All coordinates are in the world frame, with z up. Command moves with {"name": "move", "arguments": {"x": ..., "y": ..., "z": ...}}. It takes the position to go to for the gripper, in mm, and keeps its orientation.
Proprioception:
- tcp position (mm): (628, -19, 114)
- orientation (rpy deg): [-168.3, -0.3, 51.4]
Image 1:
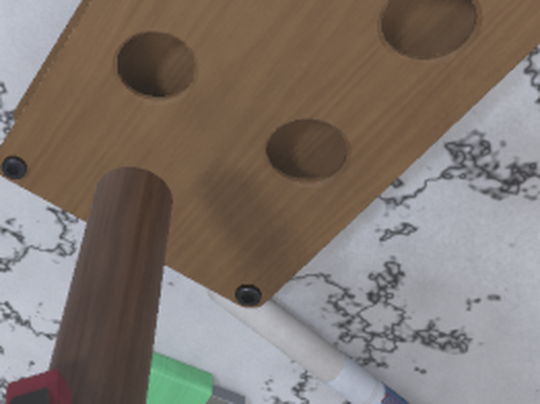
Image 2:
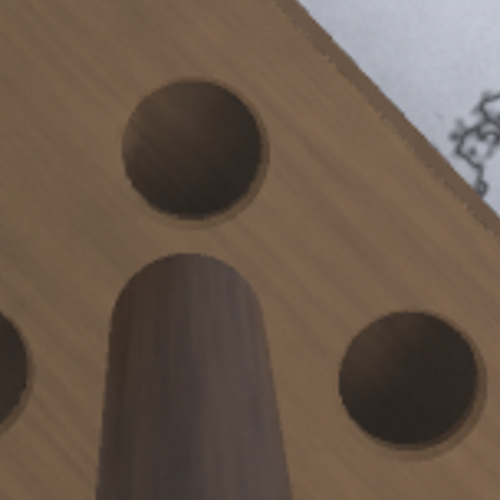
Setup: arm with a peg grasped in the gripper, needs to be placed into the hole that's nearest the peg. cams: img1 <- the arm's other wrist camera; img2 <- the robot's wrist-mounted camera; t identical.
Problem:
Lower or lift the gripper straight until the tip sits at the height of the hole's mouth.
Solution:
{"name": "move", "arguments": {"x": 628, "y": -19, "z": 73}}
